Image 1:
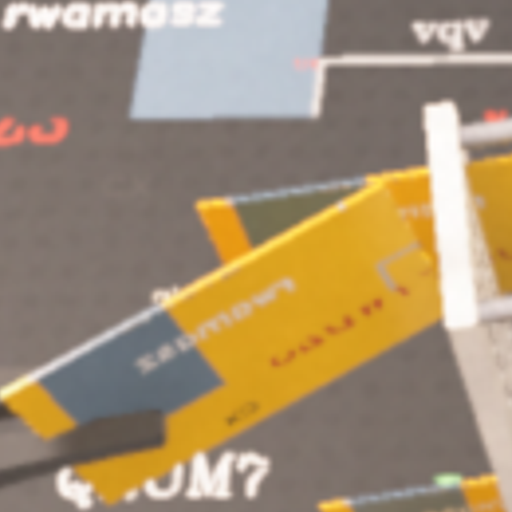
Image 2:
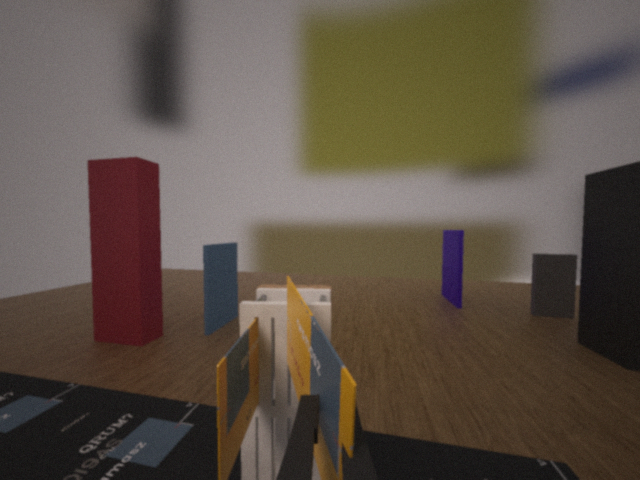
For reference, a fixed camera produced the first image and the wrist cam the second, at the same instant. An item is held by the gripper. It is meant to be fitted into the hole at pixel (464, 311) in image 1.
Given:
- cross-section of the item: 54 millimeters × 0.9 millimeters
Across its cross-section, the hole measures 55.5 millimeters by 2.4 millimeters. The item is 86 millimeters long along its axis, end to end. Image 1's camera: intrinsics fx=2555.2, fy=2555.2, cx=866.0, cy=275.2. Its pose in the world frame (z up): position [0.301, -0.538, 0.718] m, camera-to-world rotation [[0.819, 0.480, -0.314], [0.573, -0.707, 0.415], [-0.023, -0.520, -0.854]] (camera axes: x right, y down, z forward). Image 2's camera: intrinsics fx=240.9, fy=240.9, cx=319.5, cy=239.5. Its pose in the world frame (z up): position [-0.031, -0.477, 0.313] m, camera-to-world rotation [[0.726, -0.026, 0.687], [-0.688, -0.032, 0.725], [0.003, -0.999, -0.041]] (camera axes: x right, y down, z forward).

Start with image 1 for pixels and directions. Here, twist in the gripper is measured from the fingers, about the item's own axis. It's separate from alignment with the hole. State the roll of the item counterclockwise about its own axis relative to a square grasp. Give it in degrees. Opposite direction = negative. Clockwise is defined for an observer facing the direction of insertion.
-1
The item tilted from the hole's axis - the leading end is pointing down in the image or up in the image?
up
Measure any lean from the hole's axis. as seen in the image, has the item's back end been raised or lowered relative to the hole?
it's been lowered.
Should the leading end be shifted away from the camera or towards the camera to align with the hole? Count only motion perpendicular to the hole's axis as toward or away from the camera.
away
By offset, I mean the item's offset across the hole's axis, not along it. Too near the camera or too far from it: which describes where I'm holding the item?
Too near the camera.
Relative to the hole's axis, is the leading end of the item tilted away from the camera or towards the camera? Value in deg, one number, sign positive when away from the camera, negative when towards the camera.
+5
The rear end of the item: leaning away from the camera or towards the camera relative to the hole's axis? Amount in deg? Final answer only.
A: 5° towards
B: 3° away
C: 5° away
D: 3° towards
A
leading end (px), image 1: x=421, y=247
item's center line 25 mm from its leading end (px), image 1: x=316, y=306
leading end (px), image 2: x=287, y=320
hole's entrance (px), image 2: x=289, y=362
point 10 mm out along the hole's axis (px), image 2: x=286, y=371
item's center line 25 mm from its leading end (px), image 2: x=297, y=344
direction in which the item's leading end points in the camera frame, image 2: [-0.31, -0.16, 0.94]
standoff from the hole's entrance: 4.7 mm
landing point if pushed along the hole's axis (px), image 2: x=289, y=317
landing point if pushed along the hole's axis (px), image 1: x=443, y=244
